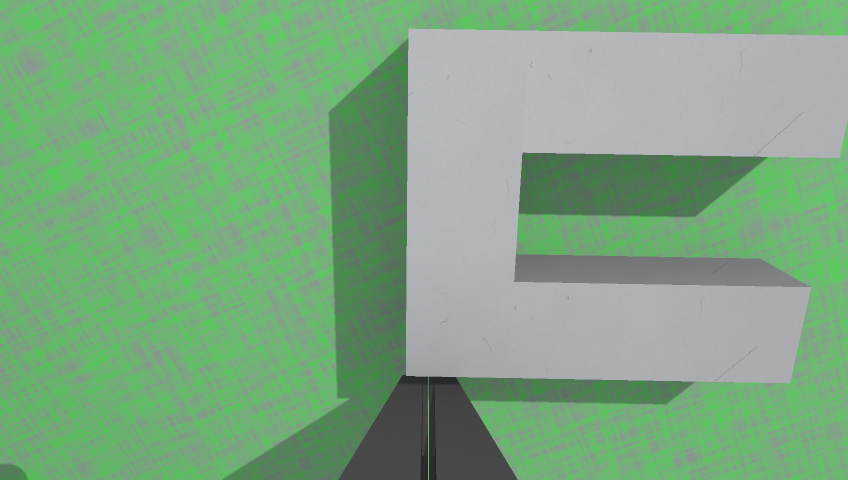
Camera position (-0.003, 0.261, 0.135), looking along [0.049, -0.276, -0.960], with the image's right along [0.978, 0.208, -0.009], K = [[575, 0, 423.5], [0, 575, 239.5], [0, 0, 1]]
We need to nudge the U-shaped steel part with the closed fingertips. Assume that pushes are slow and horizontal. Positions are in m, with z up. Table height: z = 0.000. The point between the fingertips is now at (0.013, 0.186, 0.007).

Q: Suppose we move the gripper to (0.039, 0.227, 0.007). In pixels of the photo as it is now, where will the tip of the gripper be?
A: (573, 262)

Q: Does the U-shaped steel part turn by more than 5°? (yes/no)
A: no
